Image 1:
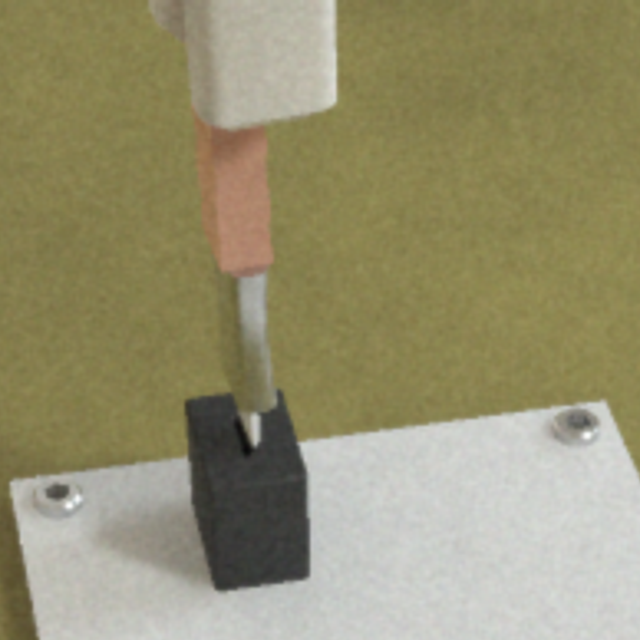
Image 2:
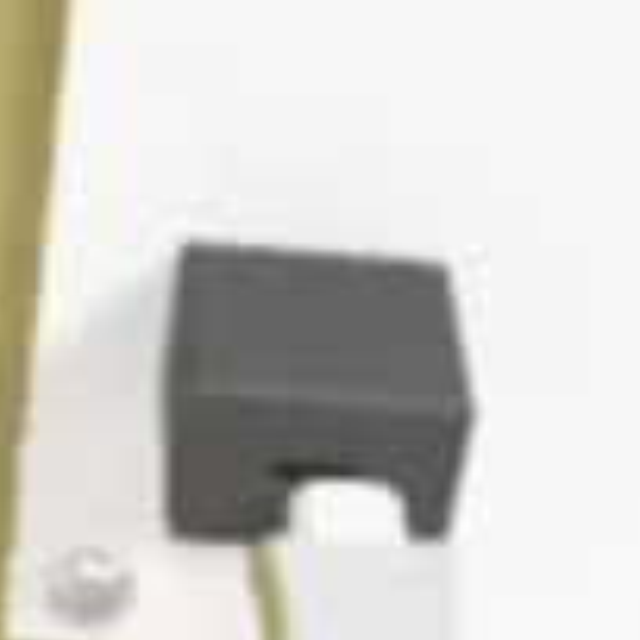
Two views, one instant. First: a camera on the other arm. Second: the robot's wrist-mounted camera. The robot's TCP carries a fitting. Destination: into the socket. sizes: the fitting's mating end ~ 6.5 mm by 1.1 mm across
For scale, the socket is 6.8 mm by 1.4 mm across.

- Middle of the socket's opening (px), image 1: (245, 435)
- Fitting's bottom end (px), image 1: (251, 431)
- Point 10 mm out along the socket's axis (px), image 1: (242, 367)
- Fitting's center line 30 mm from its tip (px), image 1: (235, 211)
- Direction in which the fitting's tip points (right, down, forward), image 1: [0.00, 0.64, 0.77]
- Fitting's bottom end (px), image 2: (345, 491)
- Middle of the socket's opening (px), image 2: (319, 478)
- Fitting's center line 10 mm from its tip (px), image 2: (356, 598)
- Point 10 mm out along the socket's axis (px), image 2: (330, 581)
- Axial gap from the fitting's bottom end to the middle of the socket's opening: 1.7 mm
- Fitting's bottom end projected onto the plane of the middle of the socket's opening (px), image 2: (343, 473)
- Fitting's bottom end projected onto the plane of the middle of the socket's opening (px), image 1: (251, 442)
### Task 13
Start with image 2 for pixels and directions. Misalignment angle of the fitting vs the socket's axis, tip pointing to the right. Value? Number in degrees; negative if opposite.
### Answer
1
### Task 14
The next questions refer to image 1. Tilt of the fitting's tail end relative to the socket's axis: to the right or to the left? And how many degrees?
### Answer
Left, 1°
